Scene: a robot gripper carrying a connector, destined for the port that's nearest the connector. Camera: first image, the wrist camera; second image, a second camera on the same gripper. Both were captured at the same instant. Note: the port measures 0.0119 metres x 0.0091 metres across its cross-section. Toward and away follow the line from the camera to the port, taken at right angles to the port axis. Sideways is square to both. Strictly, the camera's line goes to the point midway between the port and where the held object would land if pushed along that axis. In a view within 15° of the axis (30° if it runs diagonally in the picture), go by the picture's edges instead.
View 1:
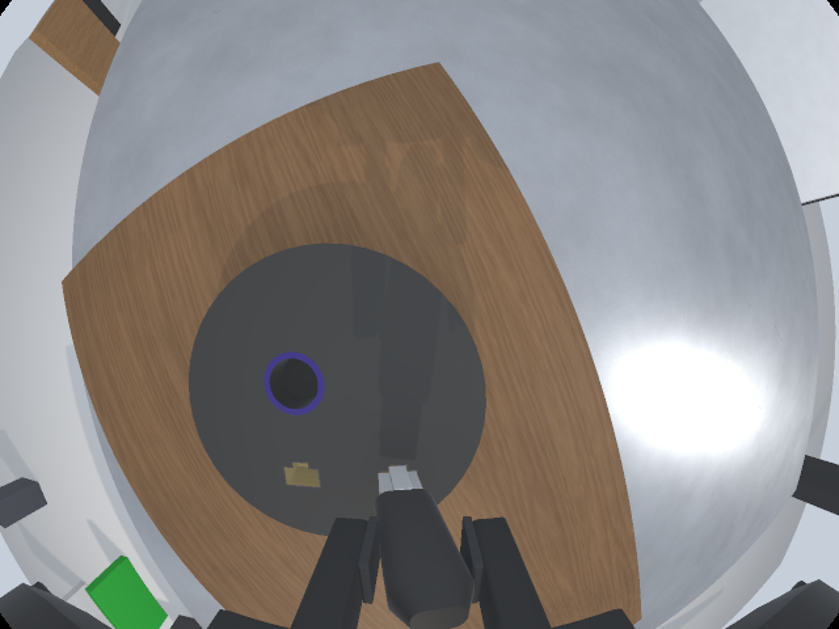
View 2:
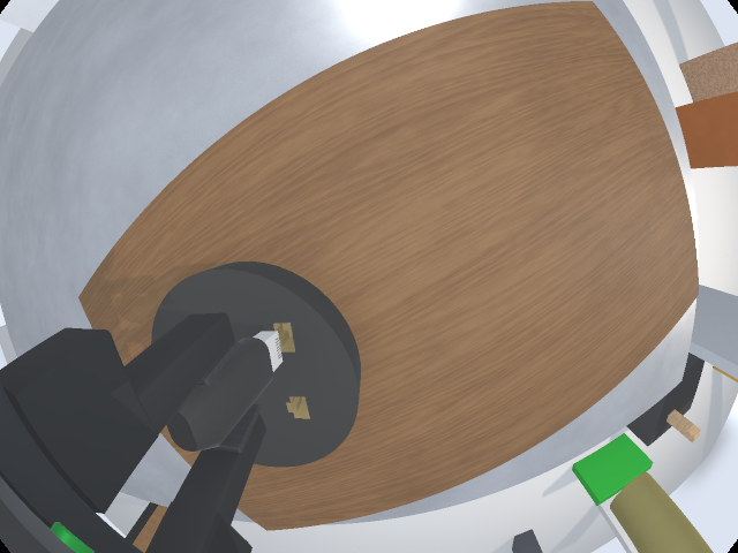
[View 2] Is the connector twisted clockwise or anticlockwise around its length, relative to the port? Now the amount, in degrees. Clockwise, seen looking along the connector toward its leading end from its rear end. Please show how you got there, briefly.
Across its leading end, its midline runs from (269,330) to (274,360)
Matched to the port, that would run from (269,330) to (274,360)
So it's rolled about 0°
Answer: 0°
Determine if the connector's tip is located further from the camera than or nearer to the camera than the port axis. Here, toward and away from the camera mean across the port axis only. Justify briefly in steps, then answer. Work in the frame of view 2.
View 2: leading end at (272,346), port at (284,337)
View 1: leading end at (397,481), port at (399,480)
Let g be the gap along the axis, d the offset away from view 2's camera, and s the offset to the right in view 2
s ≈ -1.7 mm
In view 2 it looks 5.3 mm out along the axis: 0.49 g + 0.87 d + 0.01 s = 5.3
In view 1 it looks 0.3 mm out along the axis: 0.49 g - 0.63 d + 0.6 s = 0.3
Solving: g = 6.1 mm, d = 2.7 mm
Answer: Further
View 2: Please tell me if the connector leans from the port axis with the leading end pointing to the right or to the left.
Right
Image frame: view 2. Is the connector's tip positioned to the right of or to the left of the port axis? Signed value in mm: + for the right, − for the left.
-1.7
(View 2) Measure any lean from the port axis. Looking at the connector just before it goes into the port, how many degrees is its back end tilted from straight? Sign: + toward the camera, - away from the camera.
+4°
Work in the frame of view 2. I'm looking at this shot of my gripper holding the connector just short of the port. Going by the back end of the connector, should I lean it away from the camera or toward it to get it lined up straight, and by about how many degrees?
Away from the camera, 4°
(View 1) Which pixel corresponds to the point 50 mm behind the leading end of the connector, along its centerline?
(432,599)
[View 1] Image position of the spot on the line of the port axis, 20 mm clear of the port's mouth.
(401,513)
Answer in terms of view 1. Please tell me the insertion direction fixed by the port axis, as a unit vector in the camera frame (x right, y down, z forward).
[-0.09, 0.01, 1.00]
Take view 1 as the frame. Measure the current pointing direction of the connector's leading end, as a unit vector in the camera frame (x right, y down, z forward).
[-0.19, 0.02, 0.98]
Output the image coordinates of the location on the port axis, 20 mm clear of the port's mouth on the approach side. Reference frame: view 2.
(266,362)
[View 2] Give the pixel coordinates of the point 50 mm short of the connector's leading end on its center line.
(193,418)
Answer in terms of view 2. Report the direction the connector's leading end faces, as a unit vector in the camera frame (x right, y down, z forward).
[0.04, -0.09, 1.00]
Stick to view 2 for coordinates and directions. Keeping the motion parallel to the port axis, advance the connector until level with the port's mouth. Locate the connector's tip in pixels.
(277,339)
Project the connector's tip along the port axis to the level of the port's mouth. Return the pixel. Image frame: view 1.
(396,472)
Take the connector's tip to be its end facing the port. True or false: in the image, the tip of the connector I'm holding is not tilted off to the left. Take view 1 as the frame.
False
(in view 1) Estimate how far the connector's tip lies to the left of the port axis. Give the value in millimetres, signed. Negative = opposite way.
0.6
